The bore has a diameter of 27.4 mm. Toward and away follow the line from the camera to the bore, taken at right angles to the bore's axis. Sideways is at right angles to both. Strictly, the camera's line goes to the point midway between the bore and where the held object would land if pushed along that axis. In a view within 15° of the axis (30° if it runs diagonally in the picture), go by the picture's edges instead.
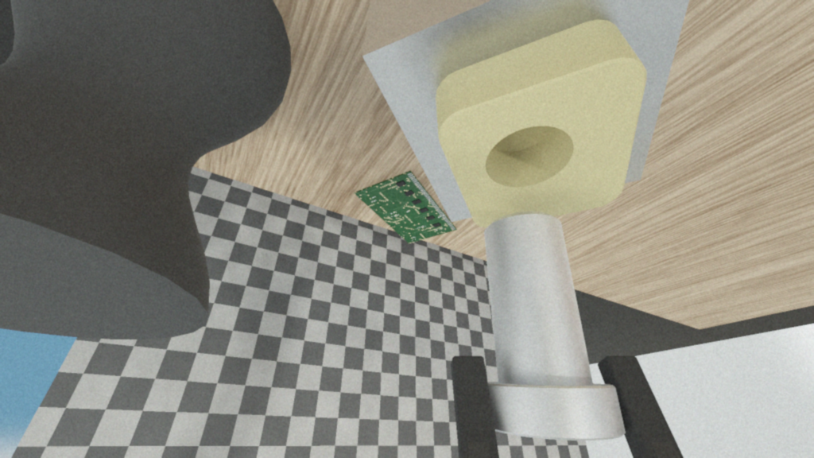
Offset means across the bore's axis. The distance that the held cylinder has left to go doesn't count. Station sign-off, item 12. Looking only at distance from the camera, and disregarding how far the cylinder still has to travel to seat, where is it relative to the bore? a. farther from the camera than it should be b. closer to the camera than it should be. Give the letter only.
a
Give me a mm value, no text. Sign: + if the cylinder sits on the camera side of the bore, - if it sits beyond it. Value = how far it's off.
-20.3
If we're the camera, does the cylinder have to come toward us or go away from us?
toward us
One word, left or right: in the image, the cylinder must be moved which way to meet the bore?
right
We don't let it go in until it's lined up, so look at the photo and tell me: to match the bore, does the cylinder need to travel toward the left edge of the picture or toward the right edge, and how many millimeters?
Toward the right edge, 7.3 mm
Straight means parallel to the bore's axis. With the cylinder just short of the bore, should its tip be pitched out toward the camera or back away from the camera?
Back away from the camera
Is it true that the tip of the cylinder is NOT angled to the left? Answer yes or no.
yes
